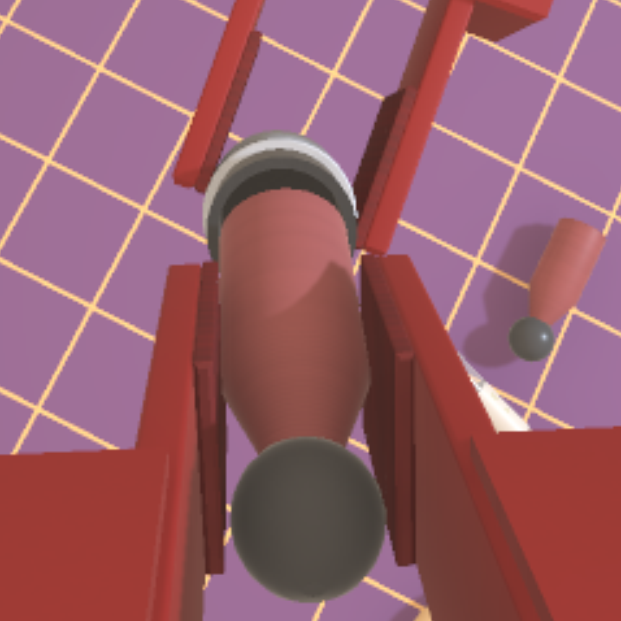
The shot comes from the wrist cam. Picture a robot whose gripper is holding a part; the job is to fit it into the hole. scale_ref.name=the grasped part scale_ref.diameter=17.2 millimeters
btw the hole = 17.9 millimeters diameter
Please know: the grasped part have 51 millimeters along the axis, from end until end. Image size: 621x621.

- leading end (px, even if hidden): [283, 237]
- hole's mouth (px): [281, 232]
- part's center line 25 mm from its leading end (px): [295, 377]
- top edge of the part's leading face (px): [285, 189]
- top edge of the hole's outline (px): [281, 168]
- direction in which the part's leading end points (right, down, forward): [-0.03, -0.57, 0.82]
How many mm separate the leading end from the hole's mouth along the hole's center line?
Can't tell exactly when looking along the axis: about 0 to 12 mm. A side view would help.
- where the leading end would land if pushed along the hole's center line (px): [282, 232]
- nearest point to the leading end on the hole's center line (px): [282, 237]
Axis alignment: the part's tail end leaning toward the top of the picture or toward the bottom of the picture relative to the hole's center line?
down
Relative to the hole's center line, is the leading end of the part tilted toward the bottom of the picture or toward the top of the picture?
up
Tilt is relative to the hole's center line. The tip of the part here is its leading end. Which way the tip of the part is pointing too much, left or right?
It points too much to the left.
